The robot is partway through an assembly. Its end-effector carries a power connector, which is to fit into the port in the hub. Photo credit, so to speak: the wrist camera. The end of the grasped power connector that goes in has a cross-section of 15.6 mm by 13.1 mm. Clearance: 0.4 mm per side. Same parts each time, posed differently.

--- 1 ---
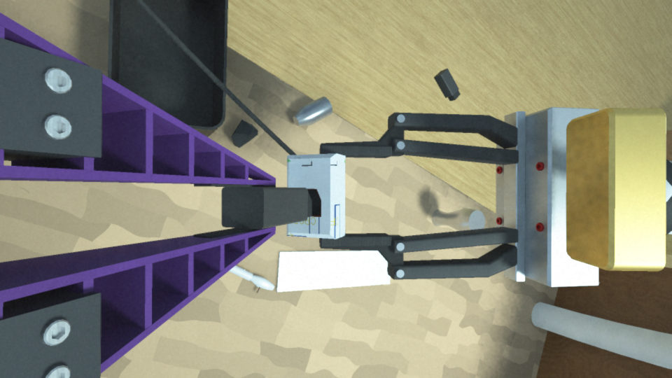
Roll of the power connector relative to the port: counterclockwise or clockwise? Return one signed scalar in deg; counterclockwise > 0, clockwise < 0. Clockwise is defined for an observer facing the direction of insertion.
0

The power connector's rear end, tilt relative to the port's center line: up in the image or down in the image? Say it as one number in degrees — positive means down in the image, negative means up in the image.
0

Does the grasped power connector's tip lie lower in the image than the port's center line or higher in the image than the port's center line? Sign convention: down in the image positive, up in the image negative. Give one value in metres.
0.0000

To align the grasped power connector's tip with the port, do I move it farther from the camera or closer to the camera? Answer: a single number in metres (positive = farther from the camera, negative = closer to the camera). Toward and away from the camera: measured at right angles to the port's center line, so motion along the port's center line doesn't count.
0.0000
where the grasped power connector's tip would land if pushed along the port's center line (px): (306, 202)
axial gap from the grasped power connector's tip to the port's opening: 0.0092 m

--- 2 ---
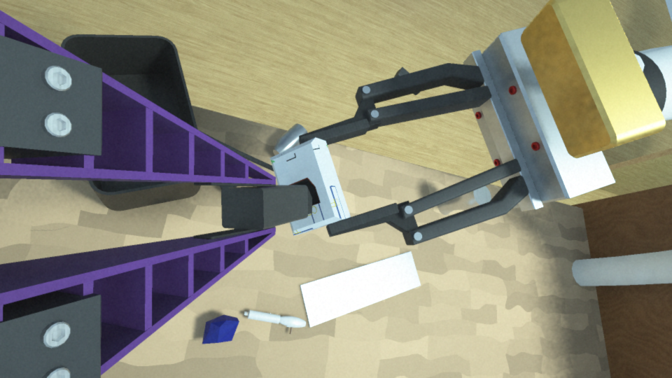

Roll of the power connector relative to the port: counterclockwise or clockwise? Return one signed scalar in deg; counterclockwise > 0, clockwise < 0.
-20

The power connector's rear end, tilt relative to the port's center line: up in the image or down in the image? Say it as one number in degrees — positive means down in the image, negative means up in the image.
+3

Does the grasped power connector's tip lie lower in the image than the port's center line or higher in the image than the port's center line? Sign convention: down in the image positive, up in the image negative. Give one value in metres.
+0.0027

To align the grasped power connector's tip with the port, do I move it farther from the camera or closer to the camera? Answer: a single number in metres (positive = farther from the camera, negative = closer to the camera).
+0.0005
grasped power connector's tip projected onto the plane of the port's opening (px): (303, 199)
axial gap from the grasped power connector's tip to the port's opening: 0.0051 m

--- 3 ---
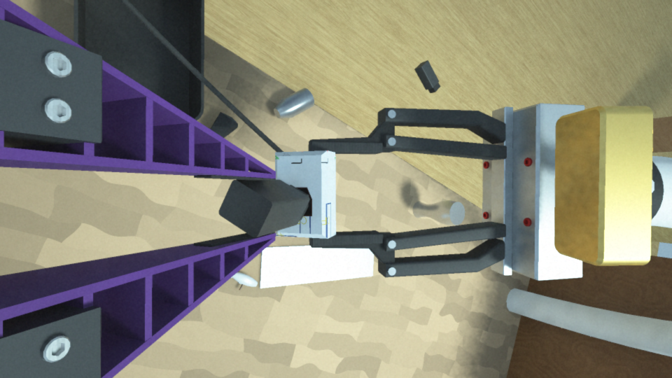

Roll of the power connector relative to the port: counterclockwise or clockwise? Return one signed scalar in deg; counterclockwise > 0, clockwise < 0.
-29

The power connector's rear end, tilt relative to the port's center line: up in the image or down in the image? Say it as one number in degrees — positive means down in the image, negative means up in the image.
0

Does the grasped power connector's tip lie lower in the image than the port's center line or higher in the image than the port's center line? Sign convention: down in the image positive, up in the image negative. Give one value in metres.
-0.0003
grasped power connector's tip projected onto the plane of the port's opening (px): (296, 200)
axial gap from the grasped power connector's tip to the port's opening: 0.0019 m

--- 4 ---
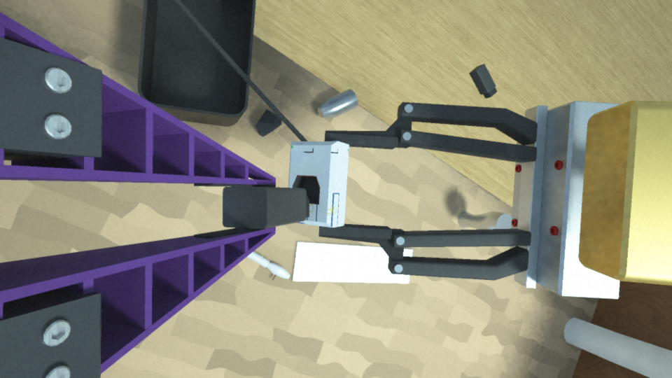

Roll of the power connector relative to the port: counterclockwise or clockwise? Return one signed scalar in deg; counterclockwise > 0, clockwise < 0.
+3

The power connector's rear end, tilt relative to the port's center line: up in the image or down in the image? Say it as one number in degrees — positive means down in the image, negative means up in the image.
0

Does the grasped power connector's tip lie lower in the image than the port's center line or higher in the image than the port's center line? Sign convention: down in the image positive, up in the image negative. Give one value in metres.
+0.0075

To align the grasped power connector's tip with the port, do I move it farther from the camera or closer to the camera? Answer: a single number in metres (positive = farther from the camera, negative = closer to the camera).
-0.0007
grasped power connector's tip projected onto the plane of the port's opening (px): (304, 203)
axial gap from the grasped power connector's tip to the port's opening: 0.0087 m
